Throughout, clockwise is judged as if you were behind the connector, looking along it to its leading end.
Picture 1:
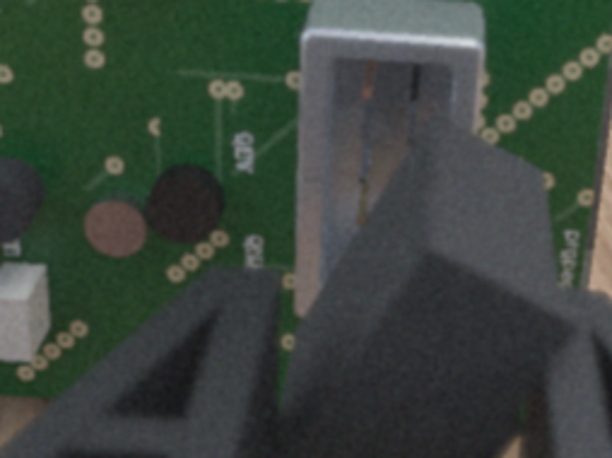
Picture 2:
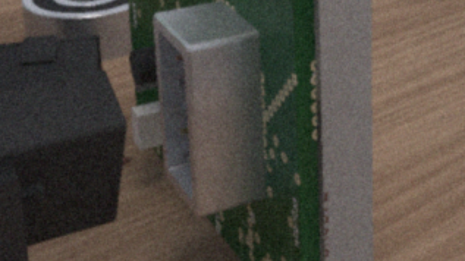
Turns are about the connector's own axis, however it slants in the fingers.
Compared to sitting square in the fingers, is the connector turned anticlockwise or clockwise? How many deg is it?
Clockwise, 26°
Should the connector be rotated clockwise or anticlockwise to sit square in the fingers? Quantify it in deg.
Anticlockwise, 26°
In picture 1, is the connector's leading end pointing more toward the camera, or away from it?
Away
